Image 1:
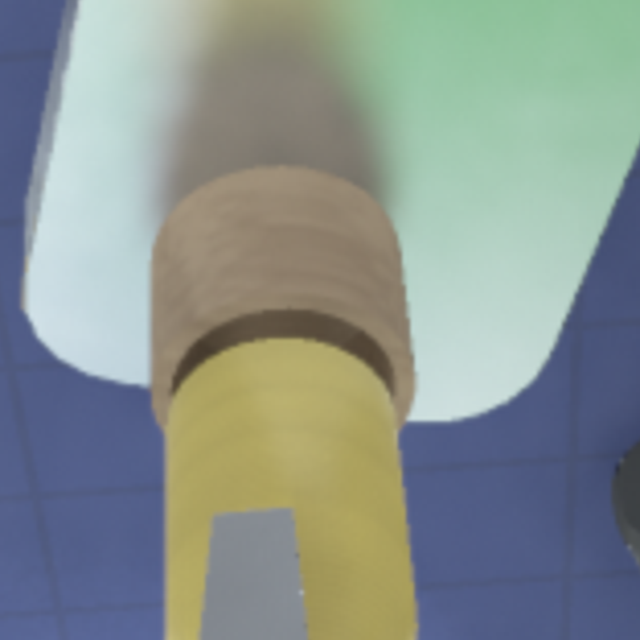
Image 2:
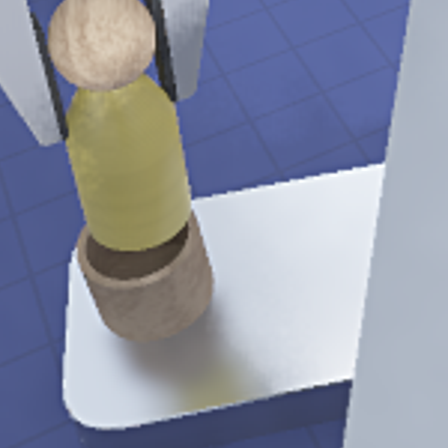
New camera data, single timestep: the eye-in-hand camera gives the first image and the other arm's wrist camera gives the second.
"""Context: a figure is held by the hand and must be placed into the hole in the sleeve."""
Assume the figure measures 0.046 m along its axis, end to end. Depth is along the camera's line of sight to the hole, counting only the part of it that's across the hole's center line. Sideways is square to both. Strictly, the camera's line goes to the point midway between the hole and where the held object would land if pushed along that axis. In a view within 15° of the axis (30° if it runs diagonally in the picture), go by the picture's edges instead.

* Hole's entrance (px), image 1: (283, 392)
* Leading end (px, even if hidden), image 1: (281, 423)
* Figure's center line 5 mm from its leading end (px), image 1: (283, 467)
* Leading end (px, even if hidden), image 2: (139, 212)
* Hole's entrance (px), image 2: (137, 237)
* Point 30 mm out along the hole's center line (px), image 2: (93, 114)
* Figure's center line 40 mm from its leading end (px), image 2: (99, 28)
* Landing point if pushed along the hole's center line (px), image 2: (146, 232)
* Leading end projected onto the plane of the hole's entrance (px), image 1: (278, 376)
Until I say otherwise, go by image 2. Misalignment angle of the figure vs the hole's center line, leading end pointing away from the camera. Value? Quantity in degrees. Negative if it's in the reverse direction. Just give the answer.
-0.4
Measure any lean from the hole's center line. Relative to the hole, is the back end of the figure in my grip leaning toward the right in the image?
Yes
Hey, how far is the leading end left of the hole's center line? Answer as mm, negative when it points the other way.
-1.7
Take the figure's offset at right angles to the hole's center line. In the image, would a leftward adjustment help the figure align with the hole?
Yes
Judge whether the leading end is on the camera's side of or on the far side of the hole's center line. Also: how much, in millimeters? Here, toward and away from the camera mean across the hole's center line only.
Far side, 0.4 mm
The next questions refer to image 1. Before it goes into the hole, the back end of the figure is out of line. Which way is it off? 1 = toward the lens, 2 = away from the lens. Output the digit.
1
